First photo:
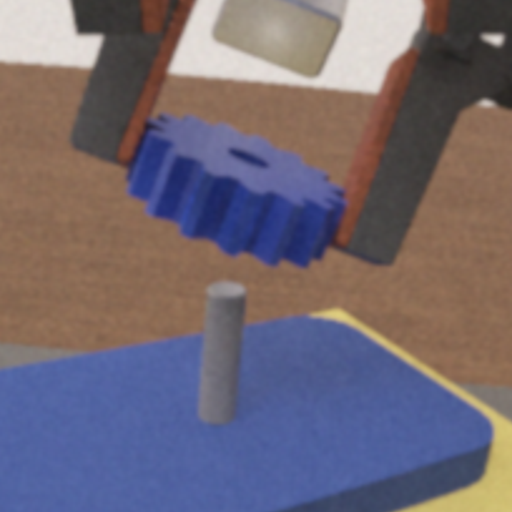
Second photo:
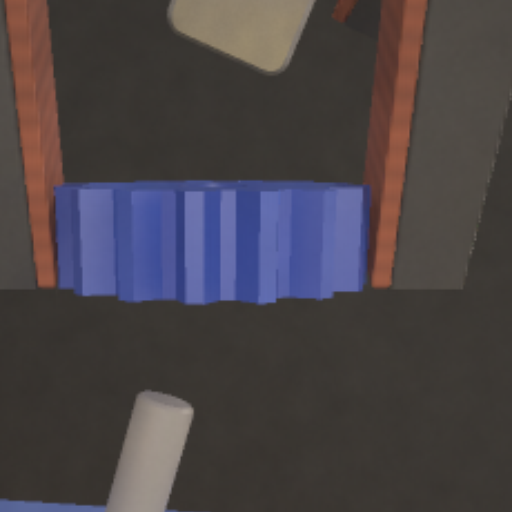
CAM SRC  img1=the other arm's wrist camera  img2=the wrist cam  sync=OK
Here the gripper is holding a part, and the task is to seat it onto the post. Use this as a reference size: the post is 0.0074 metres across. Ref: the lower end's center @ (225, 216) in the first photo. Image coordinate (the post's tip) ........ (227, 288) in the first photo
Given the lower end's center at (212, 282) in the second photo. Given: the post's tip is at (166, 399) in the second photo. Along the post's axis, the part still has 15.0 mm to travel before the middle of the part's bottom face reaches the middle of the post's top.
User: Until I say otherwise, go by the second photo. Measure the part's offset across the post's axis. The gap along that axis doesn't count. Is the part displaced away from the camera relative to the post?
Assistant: Yes
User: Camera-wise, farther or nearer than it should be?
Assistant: Farther
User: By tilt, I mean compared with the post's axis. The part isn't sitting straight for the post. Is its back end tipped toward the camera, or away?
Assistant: Toward
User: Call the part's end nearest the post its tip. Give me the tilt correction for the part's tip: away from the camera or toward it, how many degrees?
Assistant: Toward the camera, 2°
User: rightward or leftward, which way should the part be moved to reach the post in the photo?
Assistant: leftward
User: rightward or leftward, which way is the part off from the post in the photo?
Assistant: rightward
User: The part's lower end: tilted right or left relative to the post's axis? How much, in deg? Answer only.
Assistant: right, 16°
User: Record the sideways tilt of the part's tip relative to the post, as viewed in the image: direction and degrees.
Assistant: Right, 16°
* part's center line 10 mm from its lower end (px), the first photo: (245, 165)
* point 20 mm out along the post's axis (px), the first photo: (236, 185)
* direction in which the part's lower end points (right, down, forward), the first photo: [-0.38, 0.86, 0.33]
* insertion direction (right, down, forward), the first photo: [-0.10, 0.92, 0.38]
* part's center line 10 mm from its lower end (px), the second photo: (212, 197)
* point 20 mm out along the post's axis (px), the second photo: (212, 239)
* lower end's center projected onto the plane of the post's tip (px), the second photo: (178, 398)
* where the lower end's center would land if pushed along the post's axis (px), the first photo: (218, 294)
